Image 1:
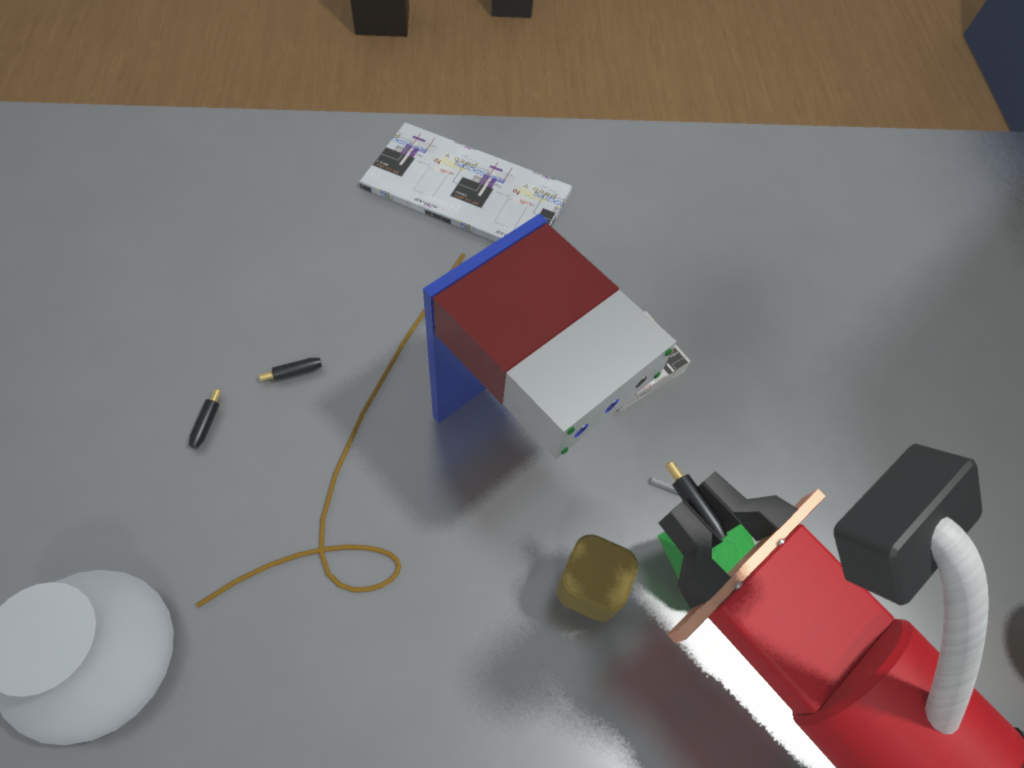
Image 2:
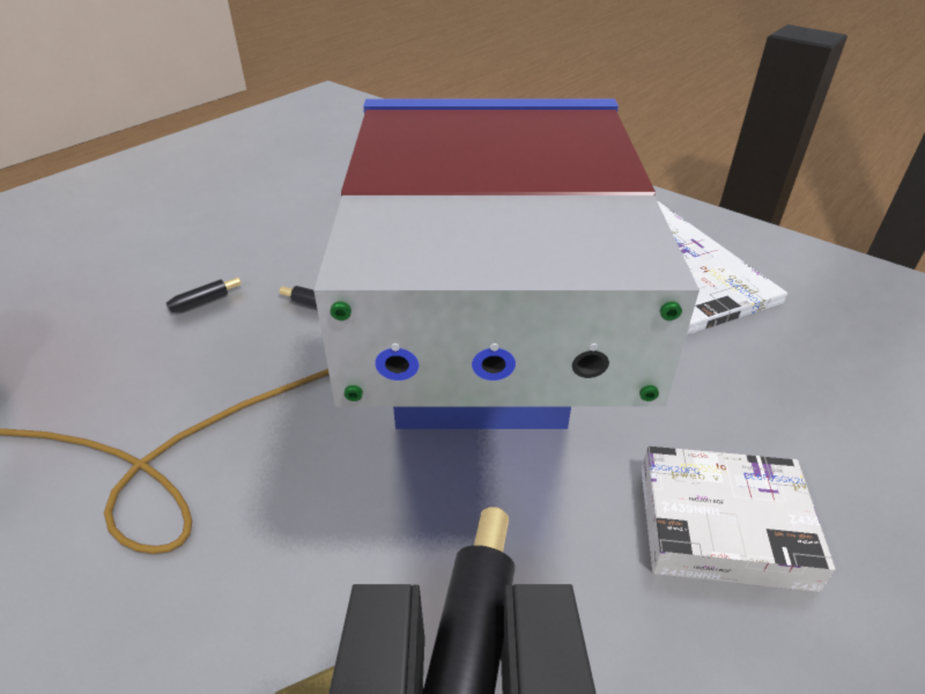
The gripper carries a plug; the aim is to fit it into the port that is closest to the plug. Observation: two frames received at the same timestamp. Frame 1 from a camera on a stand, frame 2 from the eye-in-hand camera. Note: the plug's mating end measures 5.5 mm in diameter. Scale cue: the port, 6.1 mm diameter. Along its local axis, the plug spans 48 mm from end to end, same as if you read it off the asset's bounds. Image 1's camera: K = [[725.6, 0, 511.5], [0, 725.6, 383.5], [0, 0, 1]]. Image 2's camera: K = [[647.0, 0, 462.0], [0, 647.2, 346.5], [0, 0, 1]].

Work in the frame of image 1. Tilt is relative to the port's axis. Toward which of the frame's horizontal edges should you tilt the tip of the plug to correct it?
Toward the bottom edge
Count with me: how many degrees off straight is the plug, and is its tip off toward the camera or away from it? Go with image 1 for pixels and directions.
5.6 degrees, away from the camera.
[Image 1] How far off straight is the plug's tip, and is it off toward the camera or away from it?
5.6°, away from the camera
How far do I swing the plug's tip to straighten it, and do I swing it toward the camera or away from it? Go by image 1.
5.6°, toward the camera
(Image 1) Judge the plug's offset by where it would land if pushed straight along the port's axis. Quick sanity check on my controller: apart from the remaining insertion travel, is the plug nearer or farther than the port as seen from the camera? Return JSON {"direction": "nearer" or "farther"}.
{"direction": "nearer"}
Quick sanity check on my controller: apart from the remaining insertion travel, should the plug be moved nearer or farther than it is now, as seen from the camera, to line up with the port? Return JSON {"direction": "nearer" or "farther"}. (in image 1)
{"direction": "farther"}
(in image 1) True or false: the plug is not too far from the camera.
True
